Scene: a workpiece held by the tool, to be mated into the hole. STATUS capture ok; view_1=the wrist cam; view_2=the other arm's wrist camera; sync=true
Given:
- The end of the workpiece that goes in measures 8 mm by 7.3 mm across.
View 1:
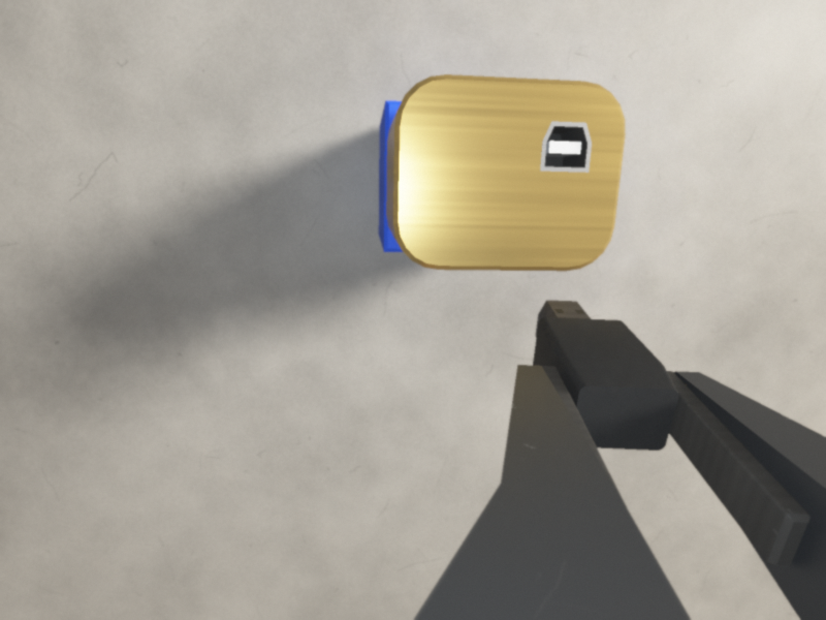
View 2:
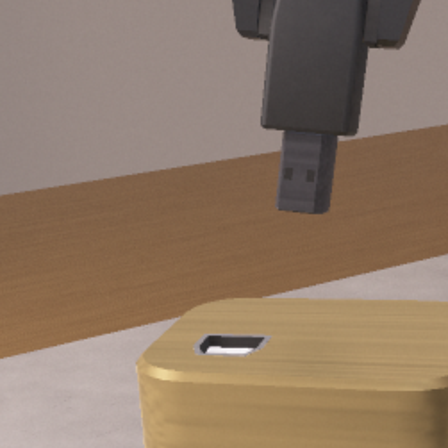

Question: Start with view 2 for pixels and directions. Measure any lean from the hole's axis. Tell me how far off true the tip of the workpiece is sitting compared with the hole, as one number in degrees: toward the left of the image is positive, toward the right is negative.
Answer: 9°

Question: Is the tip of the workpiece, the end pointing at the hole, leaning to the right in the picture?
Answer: No

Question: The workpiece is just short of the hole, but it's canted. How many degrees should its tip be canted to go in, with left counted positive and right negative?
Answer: -9°

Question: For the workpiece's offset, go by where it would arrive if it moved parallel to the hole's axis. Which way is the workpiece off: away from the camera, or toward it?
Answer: away

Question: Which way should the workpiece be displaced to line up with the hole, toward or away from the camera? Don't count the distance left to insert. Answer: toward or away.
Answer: toward

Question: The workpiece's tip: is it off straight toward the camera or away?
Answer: Toward, by 6°.

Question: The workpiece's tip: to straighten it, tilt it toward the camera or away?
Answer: Away, by 6°.

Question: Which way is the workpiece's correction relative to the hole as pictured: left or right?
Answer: Left

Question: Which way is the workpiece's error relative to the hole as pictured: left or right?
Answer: Right
